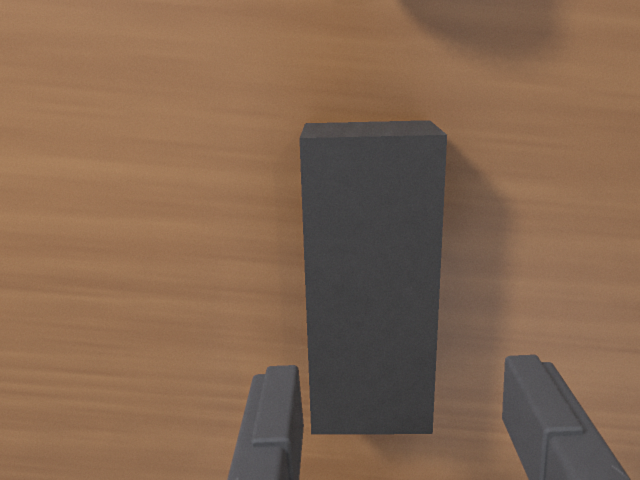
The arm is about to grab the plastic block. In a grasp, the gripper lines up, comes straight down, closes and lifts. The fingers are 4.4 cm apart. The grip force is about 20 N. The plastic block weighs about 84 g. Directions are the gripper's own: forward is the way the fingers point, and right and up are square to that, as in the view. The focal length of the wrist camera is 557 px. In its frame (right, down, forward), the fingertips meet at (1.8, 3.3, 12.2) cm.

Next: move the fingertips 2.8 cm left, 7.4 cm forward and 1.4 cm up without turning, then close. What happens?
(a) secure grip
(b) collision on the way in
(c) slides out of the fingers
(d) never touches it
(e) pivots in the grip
b

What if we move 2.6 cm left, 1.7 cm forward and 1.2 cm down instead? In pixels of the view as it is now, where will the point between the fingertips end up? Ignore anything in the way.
(293, 397)

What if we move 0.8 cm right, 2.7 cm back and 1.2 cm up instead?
(467, 428)

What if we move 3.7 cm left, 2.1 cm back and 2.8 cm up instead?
(194, 332)

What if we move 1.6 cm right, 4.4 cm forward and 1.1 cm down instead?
(437, 332)
